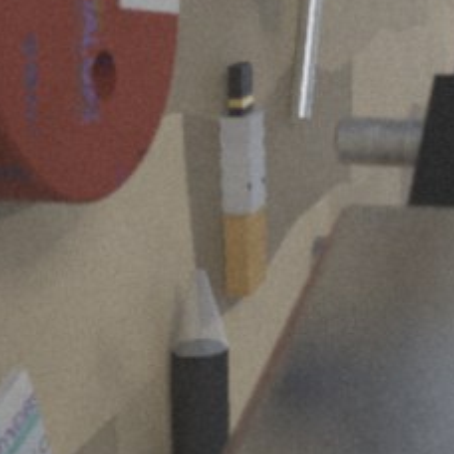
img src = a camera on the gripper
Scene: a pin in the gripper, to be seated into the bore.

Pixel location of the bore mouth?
[104, 76]
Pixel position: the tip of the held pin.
[339, 140]
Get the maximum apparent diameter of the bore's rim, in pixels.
53 px
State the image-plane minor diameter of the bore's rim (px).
24 px
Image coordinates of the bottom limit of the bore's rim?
[104, 103]
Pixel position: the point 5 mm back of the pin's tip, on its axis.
[378, 142]
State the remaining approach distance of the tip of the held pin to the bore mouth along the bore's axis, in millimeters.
32.0 mm
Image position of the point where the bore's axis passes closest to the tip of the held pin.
[345, 83]
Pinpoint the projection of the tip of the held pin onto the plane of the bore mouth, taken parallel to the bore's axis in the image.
[93, 131]
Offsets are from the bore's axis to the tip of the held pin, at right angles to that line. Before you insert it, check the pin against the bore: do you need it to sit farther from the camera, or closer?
Farther
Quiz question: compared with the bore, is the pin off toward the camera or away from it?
Toward it
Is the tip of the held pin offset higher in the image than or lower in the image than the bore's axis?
Lower
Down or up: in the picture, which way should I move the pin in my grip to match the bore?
up
